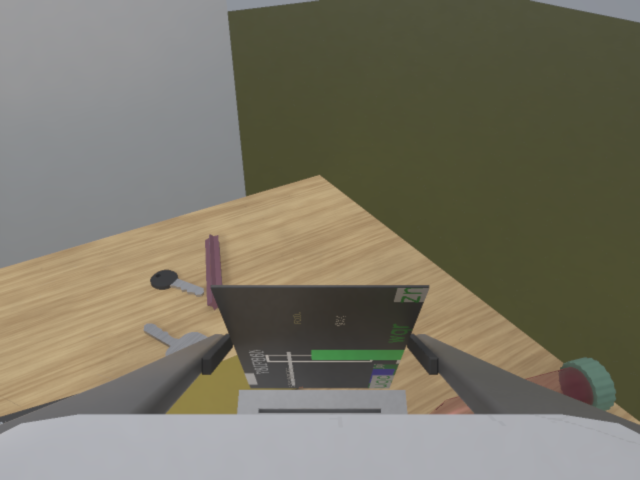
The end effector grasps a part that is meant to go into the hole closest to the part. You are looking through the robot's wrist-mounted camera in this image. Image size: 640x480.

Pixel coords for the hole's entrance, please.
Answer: [319, 410]
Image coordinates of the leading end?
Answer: [319, 387]
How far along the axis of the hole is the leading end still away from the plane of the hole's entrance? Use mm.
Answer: Unclear when looking along the axis: probably 23 to 48 mm. A side view would settle it.
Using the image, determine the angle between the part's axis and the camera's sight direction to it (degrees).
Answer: 16°
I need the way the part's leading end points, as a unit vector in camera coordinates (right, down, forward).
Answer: [0.00, 0.54, 0.84]
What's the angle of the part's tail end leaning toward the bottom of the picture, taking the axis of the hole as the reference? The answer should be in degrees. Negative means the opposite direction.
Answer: 0
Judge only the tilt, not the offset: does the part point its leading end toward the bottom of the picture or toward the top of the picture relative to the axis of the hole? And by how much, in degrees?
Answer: 0°
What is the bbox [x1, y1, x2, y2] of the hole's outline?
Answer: [259, 408, 380, 412]
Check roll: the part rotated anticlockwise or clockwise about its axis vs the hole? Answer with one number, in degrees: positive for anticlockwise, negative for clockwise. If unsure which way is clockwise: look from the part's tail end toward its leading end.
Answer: 0
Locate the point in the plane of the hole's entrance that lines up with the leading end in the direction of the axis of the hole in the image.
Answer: [320, 410]
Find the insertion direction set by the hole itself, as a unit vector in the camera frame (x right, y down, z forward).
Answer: [0.00, 0.54, 0.84]
